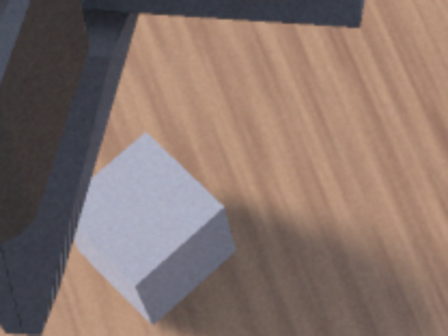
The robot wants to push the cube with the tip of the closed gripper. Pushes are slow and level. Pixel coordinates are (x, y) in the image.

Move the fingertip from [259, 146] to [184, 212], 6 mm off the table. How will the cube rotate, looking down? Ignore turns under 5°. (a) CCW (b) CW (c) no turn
c
